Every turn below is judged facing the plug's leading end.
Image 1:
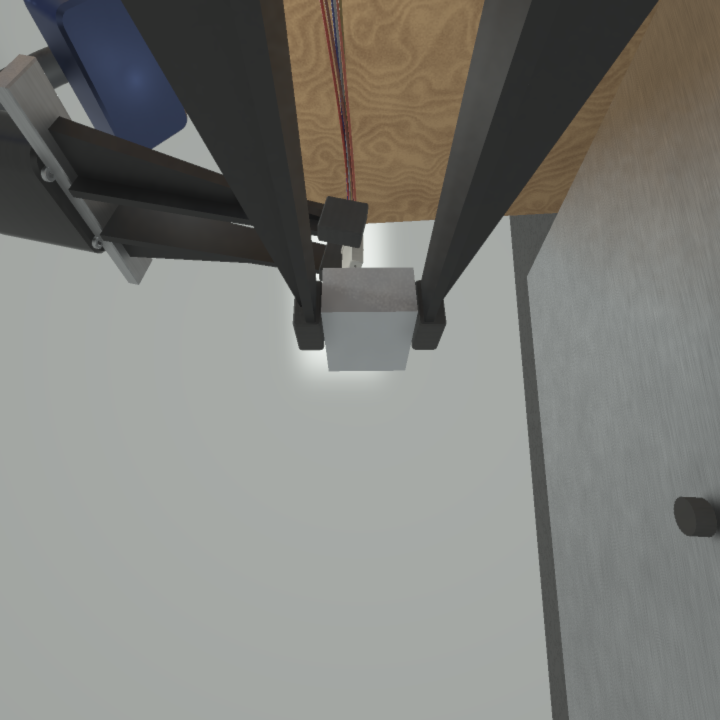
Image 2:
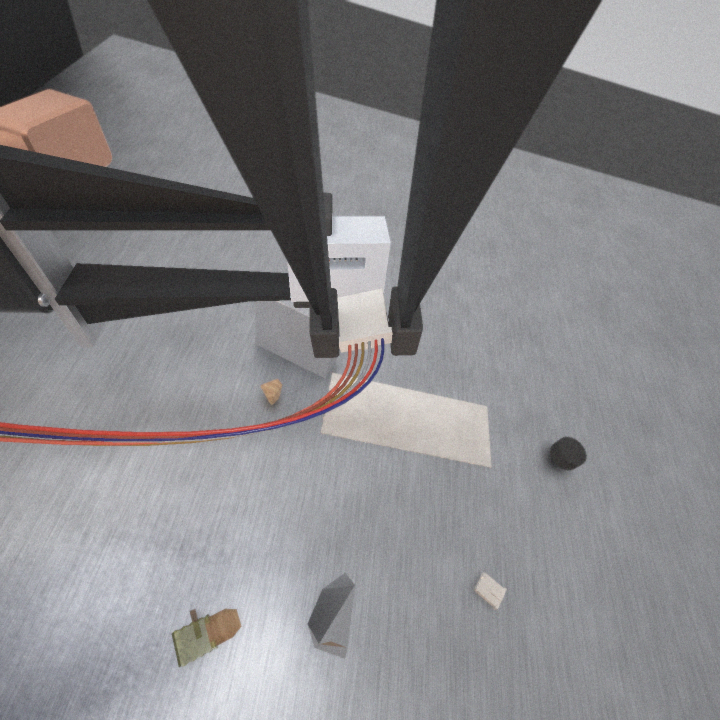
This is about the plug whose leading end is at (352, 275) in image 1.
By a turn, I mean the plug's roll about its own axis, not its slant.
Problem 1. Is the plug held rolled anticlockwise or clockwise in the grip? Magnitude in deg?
12° clockwise

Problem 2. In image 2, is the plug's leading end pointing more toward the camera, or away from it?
away

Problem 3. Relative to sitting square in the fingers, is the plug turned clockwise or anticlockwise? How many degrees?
12° clockwise
